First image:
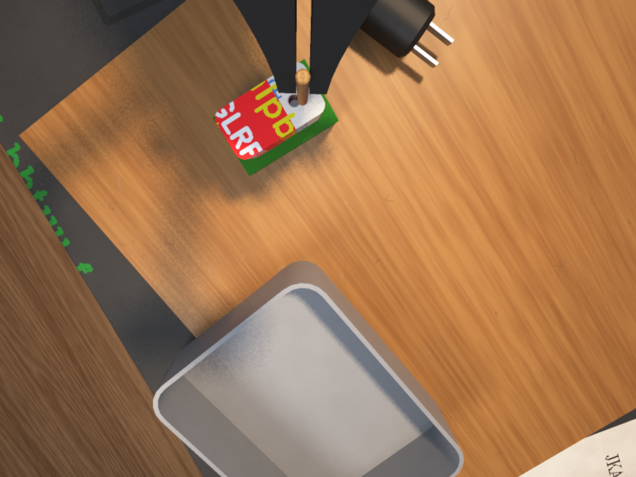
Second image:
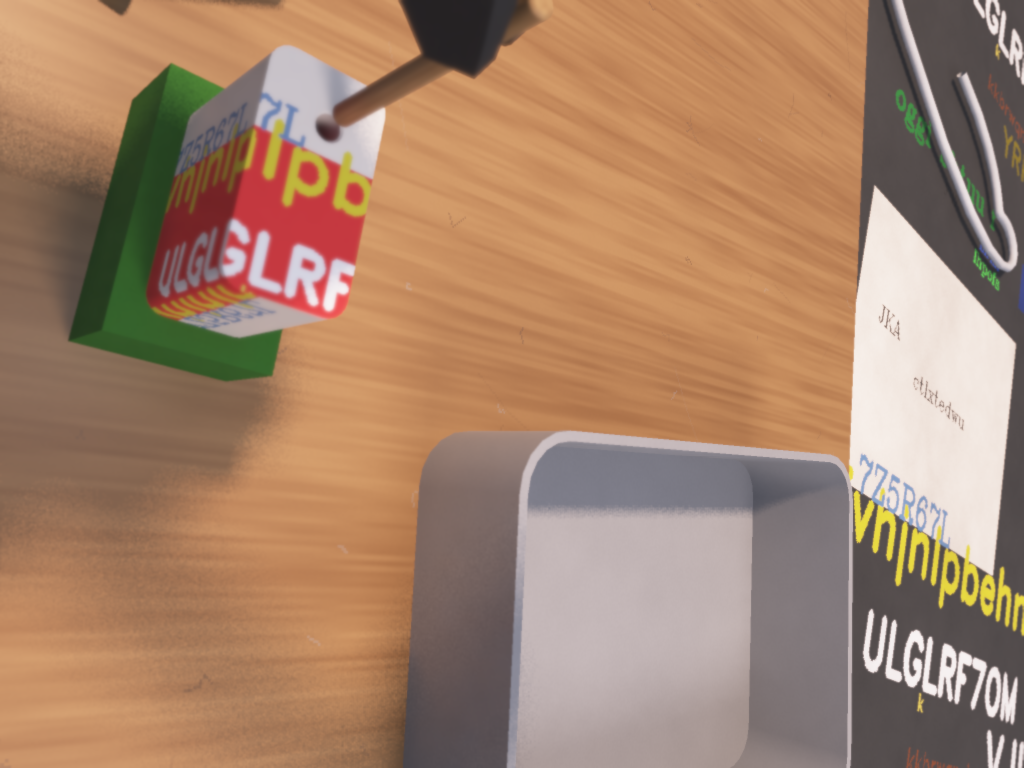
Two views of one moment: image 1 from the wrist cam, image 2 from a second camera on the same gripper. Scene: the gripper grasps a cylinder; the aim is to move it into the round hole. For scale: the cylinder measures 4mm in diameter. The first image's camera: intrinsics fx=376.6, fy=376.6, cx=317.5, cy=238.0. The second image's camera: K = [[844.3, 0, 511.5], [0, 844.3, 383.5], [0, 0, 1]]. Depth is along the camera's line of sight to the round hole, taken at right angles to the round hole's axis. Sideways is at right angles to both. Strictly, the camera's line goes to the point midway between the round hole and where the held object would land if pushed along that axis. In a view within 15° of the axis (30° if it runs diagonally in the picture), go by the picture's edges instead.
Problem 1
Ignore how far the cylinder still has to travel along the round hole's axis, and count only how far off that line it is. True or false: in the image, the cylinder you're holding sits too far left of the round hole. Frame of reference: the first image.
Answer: False

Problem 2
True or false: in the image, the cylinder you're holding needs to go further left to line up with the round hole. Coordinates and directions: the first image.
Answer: True
